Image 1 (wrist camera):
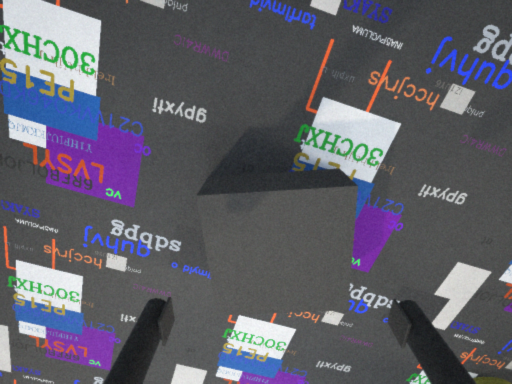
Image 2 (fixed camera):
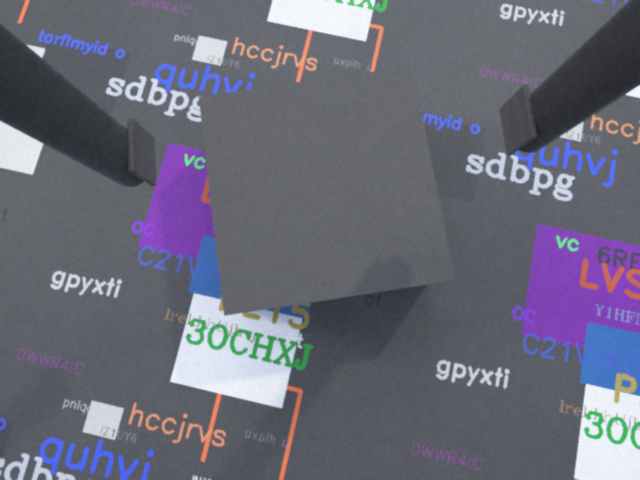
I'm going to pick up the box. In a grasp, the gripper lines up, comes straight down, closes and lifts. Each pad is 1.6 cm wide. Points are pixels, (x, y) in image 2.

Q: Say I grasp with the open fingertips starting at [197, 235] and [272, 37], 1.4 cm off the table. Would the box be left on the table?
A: Yes.
